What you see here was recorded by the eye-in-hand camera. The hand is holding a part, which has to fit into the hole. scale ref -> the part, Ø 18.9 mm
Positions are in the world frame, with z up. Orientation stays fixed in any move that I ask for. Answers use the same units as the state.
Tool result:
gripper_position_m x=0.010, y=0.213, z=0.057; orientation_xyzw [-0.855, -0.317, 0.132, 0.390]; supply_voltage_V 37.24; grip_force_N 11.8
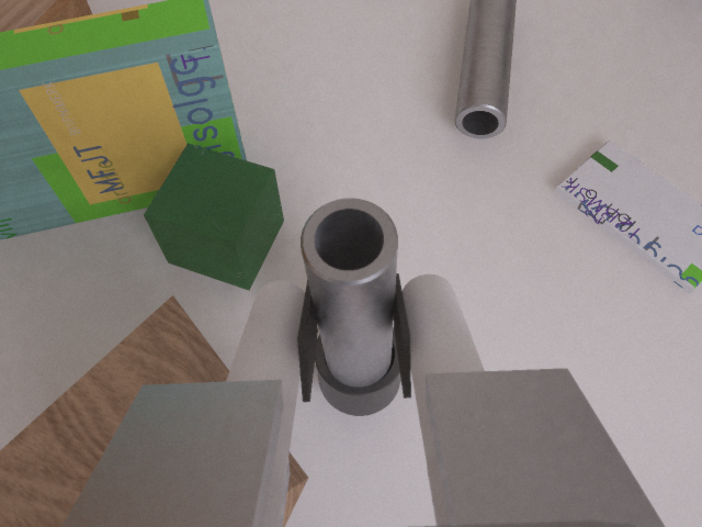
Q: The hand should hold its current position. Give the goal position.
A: x=0.010, y=0.213, z=0.057

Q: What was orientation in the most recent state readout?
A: [-0.855, -0.317, 0.132, 0.390]
